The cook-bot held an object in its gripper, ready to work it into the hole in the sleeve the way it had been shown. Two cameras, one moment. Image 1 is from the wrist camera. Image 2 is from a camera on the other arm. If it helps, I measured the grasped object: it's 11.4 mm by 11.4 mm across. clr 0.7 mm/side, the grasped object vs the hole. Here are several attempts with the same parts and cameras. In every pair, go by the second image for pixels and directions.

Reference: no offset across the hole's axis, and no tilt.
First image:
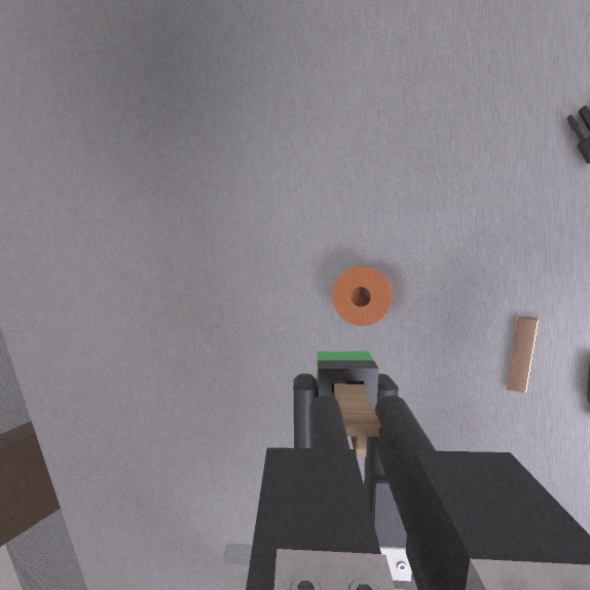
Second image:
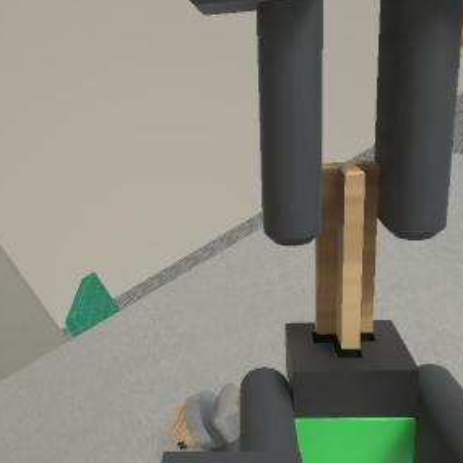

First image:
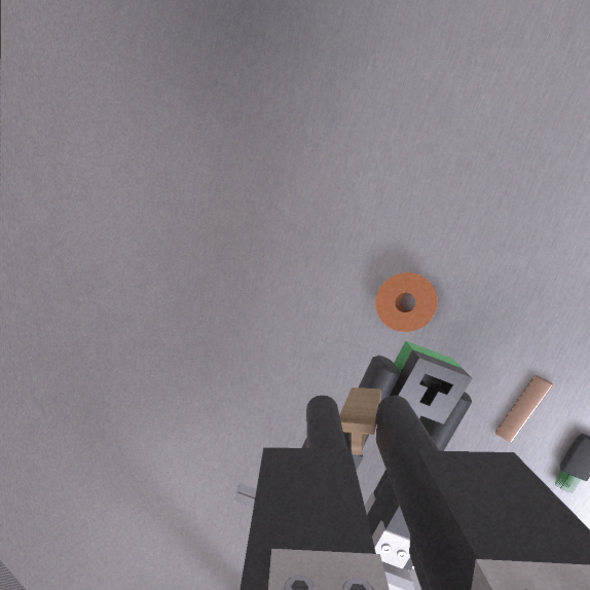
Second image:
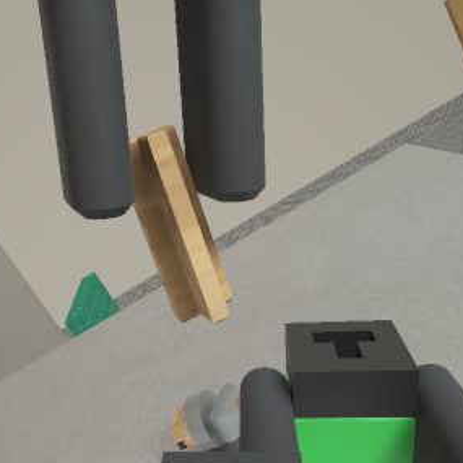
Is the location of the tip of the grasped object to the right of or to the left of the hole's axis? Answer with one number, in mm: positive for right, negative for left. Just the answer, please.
-26.3
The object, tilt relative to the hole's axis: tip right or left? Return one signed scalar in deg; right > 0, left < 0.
15
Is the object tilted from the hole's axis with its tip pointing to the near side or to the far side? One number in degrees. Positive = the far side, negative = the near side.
0
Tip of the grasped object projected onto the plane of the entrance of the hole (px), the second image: [215, 369]

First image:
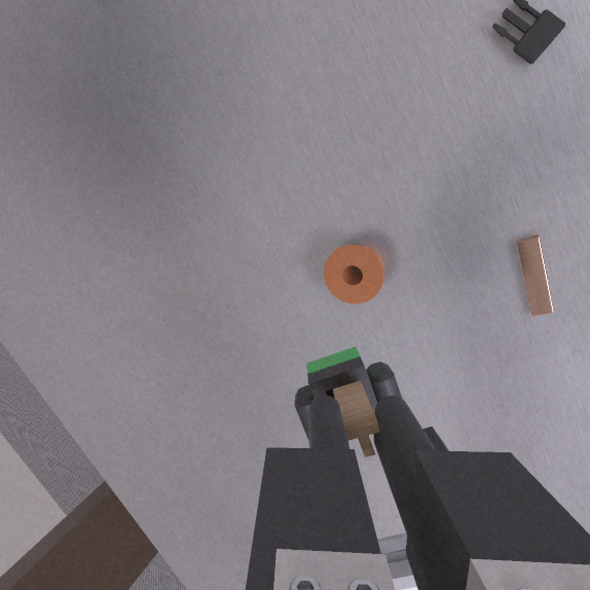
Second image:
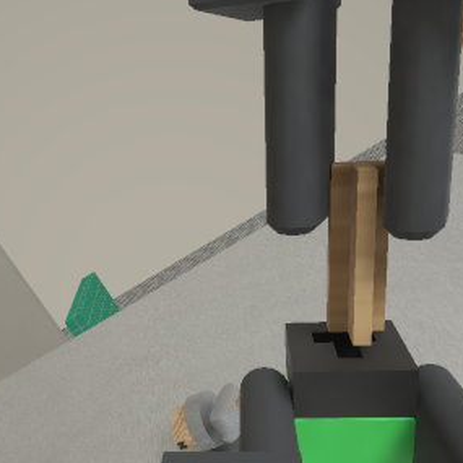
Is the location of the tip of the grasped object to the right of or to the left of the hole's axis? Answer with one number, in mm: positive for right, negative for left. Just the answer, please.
2.3
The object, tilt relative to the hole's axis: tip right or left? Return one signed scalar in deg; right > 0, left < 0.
0
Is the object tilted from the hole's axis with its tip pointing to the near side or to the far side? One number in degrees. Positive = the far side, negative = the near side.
-3
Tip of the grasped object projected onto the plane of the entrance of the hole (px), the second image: [357, 341]

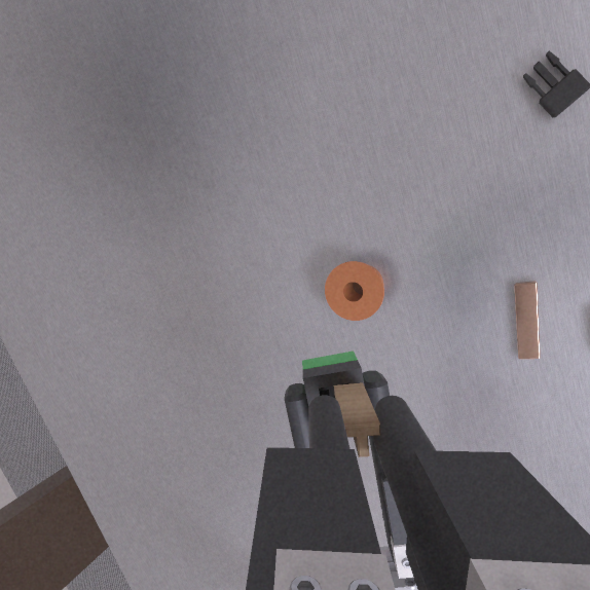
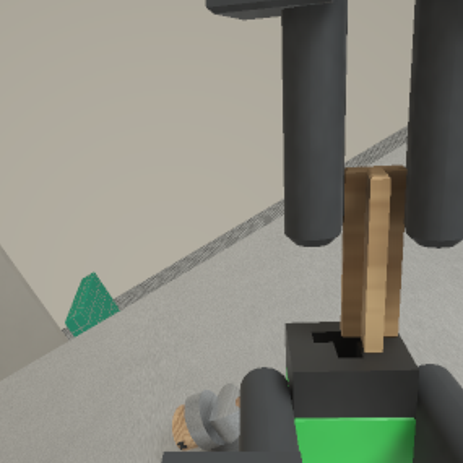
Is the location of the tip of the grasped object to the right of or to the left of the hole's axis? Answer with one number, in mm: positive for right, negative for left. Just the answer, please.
4.9
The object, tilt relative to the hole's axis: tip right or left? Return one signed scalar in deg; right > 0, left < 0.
0
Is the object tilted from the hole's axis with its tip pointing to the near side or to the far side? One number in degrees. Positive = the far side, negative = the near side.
0
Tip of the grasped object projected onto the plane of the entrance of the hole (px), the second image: [370, 342]

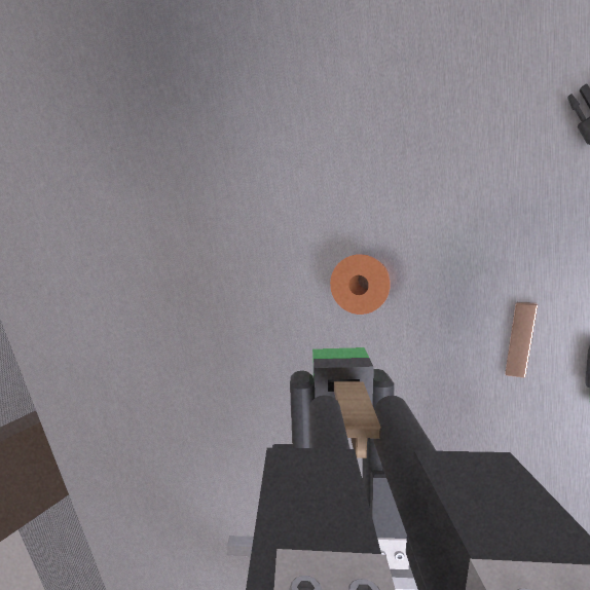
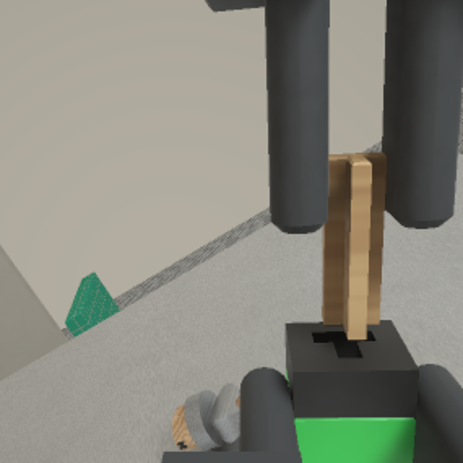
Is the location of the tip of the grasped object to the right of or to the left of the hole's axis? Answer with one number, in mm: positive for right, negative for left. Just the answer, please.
1.3
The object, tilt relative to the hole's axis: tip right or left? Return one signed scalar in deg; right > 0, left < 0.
0
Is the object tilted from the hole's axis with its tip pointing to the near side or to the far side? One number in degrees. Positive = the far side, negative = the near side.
0
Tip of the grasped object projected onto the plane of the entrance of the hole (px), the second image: [352, 341]
